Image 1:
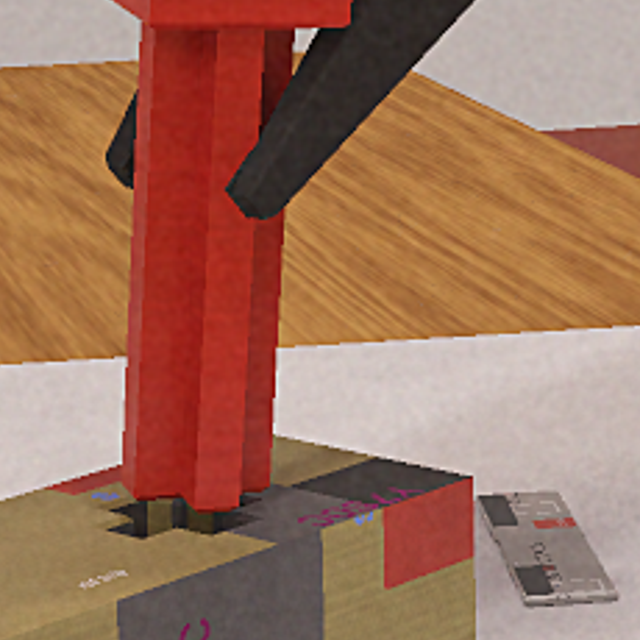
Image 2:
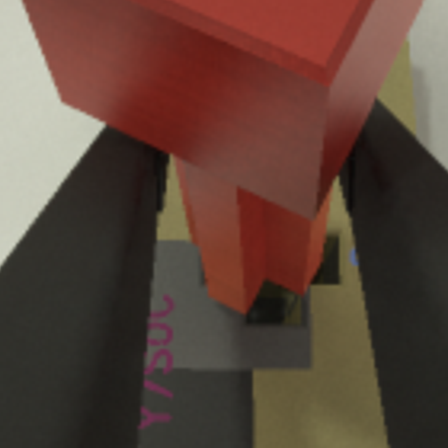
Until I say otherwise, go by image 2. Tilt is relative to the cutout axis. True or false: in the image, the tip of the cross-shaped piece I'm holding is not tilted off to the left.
True
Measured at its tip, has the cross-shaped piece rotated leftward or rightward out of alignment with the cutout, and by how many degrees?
Rightward, 5°
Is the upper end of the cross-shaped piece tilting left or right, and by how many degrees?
Left, 5 degrees
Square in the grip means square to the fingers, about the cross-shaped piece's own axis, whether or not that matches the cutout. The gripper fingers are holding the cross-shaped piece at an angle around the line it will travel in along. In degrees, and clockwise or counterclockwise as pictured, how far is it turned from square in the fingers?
27 degrees, clockwise
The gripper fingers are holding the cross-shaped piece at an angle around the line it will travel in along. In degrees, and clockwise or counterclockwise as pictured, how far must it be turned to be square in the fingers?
27 degrees, counterclockwise
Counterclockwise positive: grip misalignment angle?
-27°
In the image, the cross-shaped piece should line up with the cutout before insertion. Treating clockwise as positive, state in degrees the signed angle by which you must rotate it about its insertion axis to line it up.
-27°
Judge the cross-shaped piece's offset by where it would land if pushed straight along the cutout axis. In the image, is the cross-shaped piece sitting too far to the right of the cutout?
No
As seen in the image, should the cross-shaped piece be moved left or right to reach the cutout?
Right
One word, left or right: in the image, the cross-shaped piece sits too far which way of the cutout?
left
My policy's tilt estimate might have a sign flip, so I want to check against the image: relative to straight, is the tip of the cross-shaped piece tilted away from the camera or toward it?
The tip is tilted away from the camera.
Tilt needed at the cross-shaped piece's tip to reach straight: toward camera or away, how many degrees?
Toward, 2°
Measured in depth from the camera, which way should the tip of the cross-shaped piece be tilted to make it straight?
Toward the camera
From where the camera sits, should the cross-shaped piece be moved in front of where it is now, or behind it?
behind
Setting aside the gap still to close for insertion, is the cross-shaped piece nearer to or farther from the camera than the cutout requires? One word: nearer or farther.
nearer
